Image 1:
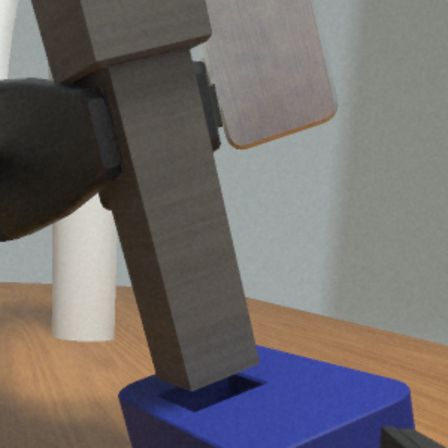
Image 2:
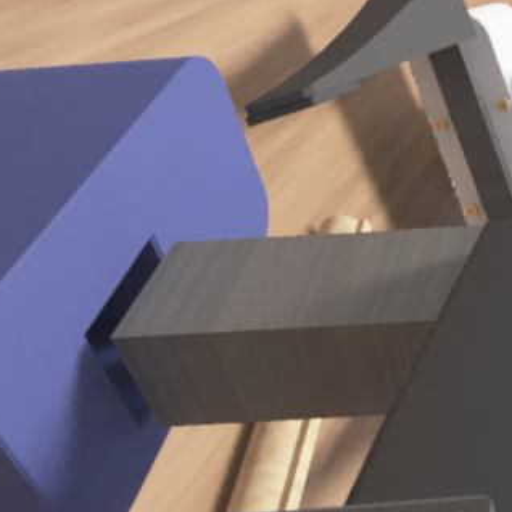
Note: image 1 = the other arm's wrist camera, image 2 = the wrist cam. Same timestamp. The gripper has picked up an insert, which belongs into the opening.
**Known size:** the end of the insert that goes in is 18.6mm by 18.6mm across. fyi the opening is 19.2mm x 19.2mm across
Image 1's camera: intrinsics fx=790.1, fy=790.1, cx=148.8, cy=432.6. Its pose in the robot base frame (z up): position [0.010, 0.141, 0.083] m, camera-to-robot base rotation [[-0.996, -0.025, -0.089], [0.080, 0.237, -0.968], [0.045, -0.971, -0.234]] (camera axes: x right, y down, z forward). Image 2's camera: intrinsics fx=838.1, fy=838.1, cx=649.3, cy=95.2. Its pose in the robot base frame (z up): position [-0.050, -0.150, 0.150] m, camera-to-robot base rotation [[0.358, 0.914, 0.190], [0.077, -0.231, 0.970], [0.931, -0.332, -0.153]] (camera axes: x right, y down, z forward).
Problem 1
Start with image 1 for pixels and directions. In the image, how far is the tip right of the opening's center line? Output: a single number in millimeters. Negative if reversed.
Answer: 0
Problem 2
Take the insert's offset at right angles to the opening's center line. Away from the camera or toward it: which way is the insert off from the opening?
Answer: away
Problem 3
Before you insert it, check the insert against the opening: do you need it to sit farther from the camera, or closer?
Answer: Closer
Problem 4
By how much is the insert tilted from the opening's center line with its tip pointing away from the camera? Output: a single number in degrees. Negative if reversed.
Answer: -1
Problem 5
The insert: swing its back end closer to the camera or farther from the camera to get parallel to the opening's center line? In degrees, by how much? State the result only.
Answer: closer, 1°
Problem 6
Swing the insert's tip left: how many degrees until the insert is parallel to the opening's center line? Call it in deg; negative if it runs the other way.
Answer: 1
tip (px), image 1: (207, 371)
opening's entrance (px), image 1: (211, 389)
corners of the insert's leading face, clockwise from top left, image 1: (157, 378), (220, 353), (260, 363), (191, 391)
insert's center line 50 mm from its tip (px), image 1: (154, 158)
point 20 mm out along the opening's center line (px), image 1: (192, 308)
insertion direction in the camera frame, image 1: [0.24, 0.91, 0.35]
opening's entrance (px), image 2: (147, 329)
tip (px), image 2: (167, 332)
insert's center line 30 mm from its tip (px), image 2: (371, 321)
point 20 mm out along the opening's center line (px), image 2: (282, 319)
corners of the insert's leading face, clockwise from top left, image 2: (174, 242), (214, 328), (160, 427), (110, 337)
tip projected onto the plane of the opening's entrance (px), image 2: (140, 334)
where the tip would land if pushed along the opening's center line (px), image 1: (210, 386)
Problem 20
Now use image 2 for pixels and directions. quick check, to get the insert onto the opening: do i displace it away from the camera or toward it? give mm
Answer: away from the camera, 2 mm
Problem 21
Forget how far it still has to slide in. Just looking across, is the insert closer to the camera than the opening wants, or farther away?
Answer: closer
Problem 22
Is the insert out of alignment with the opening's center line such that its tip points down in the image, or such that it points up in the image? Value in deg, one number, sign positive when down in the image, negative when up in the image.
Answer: -1
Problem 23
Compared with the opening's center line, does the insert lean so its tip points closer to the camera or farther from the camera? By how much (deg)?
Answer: 0°
